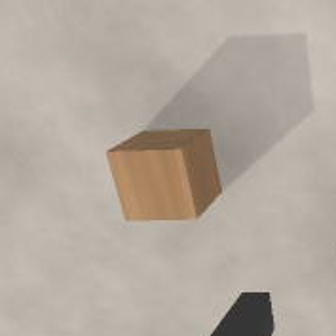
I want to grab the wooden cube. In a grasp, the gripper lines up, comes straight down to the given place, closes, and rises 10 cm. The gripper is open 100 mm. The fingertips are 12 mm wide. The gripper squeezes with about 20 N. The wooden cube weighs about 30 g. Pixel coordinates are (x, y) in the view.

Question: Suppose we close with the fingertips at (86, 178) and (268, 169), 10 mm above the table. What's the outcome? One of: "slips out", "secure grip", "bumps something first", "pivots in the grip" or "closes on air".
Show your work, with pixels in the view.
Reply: Way in: clear.
The fingers overlap it by 26 mm from their tips.
Width at the pads: 36 mm
Once gripped, the pads press on it head-on.
Weight: about 30 g
Center of mass: (168, 173), 3 mm horizontally from the middle of where it's gripped
The pads can hold that.
Answer: secure grip
